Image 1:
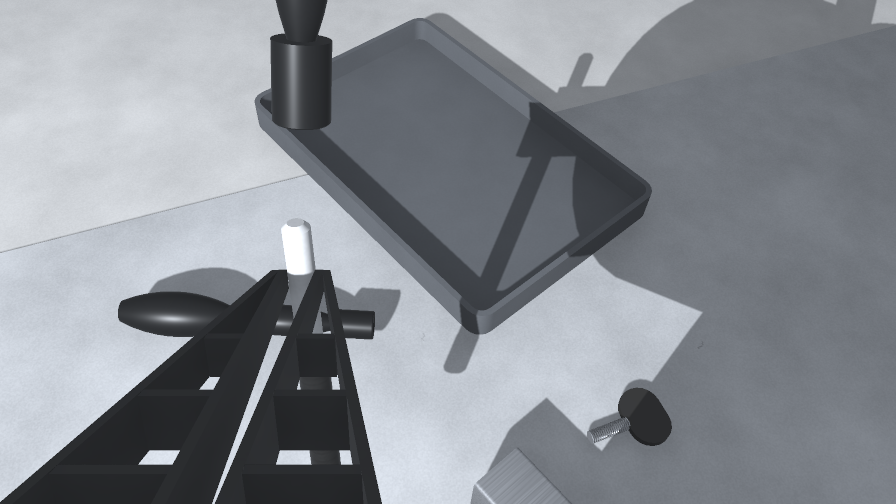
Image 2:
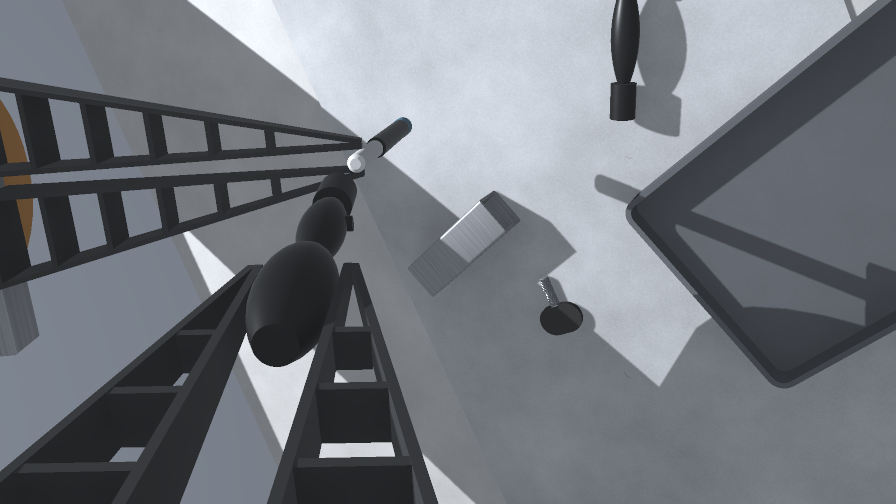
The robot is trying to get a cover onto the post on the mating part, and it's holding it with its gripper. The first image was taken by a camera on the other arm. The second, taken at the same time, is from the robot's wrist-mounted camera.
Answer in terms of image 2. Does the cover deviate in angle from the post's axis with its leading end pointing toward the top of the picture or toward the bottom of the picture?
up
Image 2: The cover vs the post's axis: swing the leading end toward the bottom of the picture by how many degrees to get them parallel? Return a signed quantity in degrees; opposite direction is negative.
4
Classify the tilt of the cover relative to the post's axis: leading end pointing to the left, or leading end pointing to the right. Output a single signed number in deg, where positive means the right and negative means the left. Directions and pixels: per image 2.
-7
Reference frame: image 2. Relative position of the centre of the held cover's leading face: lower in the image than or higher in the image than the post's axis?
lower
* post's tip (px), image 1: [295, 222]
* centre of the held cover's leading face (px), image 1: [301, 121]
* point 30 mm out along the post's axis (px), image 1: [277, 81]
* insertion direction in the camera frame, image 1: [0.00, 0.83, 0.55]
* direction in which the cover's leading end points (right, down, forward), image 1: [-0.08, 0.89, 0.44]
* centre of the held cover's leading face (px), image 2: [338, 190]
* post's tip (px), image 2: [355, 164]
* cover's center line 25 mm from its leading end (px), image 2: [327, 217]
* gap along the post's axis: 22.3 mm
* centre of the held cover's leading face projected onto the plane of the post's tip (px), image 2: [355, 175]
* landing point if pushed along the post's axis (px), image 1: [313, 223]
